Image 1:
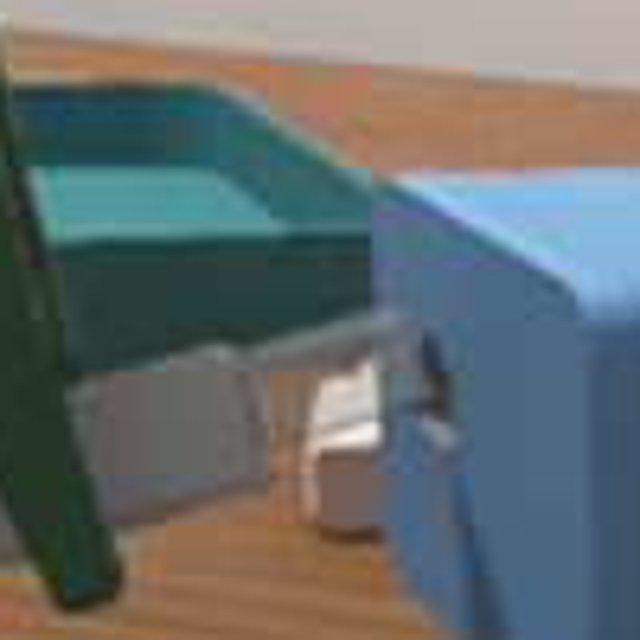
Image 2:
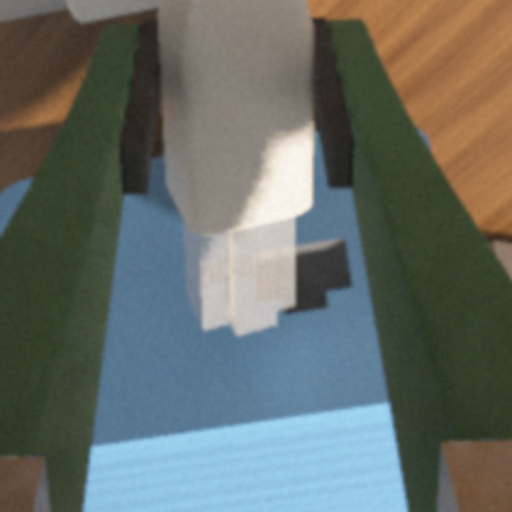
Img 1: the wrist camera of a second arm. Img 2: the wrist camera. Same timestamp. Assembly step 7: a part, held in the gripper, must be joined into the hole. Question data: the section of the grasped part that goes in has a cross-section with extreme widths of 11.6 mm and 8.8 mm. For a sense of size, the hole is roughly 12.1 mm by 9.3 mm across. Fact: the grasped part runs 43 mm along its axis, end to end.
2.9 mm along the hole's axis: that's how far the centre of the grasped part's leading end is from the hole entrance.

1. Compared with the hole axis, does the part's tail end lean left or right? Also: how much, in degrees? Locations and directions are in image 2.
Right, 13°

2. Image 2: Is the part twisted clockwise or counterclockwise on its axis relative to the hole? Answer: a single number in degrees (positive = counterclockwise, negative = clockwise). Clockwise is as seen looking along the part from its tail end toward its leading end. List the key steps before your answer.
Across its leading end, its midline runs from (194, 313) to (284, 289)
Matched to the hole, that would run from (192, 302) to (288, 299)
So it's rolled about 19° counterclockwise
Answer: +19

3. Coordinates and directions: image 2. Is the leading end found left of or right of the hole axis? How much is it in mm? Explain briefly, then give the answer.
Leading end at (240, 301), hole at (301, 269)
Gap along the axis ≈ 2.9 mm
Pushed straight in, it lands at (244, 314)
Its miss has a component of 67.0 px left
Scale that way ≈ 8.05 px/mm
Offset = 67.0 / 8.05 = 8.3 mm
Answer: Left, 8.3 mm

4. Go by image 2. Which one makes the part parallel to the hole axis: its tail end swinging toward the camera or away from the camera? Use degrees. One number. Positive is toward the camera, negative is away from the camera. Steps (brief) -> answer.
Leading end at (240, 301)
30 mm back along its center line: (235, 80)
If it were straight, that would be at (186, 138)
The difference has a component of 52.6 px away from the camera
At about 6.85 px/mm, that's 52.6 / 6.85 = 7.7 mm
Its tail end leans asin(7.7 / 30) = 15° that way, so its leading end points toward the camera
Answer: +15

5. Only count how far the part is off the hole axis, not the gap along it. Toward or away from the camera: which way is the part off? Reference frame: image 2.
Toward the camera

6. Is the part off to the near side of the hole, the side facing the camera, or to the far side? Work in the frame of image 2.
near
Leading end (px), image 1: (422, 363)
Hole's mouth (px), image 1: (432, 395)
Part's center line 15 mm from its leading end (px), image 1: (253, 415)
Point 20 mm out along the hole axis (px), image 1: (205, 410)
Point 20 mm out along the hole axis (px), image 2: (275, 168)
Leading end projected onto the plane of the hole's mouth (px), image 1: (455, 361)

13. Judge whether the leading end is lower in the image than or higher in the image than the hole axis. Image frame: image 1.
Higher

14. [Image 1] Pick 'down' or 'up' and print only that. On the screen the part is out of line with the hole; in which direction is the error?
up
